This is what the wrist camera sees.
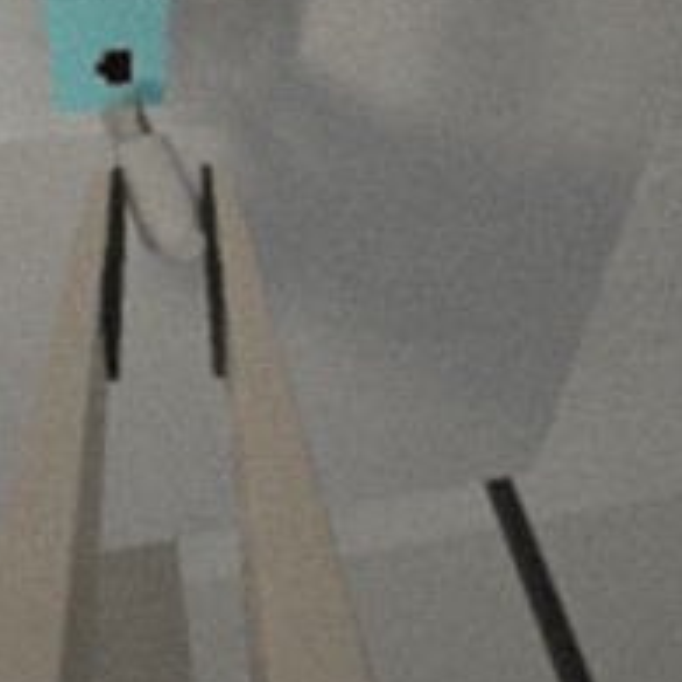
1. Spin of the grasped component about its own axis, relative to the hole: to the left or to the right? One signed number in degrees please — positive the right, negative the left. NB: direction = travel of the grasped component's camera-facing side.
-3
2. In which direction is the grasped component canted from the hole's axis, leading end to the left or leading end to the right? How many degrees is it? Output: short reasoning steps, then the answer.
Leading end at [122, 110]
30 mm back along its center line: [165, 208]
If it were straight, that would be at [133, 214]
The difference has a component of 32.0 px to the right
At about 4.8 px/mm, that's 32.0 / 4.8 = 6.7 mm
Its back end leans asin(6.7 / 30) = 13° that way, so its leading end points to the left
Answer: 13° left
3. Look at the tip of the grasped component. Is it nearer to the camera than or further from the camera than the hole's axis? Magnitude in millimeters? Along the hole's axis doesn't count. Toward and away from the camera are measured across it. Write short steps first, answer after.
Leading end at [122, 110], hole at [118, 67]
Gap along the axis ≈ 12.7 mm
Pushed straight in, it lands at [118, 73]
Its miss has a component of 6.0 px further from the camera
Scale that way ≈ 2.98 px/mm
Offset = 6.0 / 2.98 = 2.0 mm
Answer: 2.0 mm further
